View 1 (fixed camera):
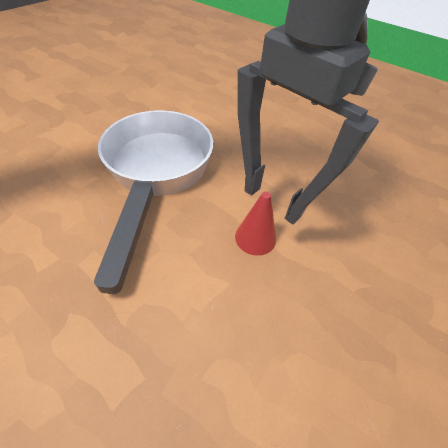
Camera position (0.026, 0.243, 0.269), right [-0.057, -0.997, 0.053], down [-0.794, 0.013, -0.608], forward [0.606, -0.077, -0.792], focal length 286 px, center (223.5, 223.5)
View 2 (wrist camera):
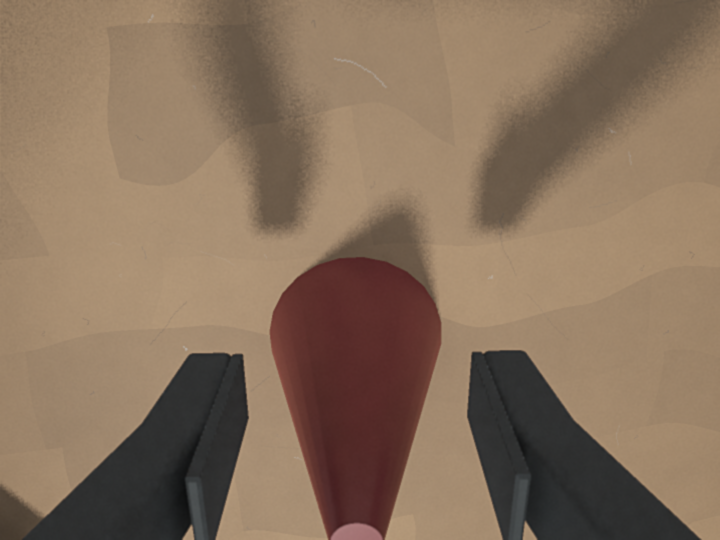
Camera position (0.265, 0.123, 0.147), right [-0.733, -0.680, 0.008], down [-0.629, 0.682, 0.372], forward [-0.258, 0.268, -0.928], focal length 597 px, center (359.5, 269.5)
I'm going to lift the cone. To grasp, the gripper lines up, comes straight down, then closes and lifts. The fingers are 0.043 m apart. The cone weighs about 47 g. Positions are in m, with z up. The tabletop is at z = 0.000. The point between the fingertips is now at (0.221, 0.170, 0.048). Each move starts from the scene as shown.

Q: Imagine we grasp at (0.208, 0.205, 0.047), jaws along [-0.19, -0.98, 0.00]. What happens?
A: A finger hits the cone on the way in.

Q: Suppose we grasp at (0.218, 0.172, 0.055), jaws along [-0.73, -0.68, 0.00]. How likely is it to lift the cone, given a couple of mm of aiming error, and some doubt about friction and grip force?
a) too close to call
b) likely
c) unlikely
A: a

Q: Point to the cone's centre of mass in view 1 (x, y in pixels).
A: (258, 226)

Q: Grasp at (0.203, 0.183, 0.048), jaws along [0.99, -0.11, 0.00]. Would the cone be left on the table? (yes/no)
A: no

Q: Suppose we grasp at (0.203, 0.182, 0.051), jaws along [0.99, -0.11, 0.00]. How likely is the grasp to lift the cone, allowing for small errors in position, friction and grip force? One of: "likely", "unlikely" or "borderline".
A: likely

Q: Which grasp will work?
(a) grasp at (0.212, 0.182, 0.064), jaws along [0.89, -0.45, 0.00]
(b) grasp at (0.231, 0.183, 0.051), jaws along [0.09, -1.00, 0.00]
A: (a)
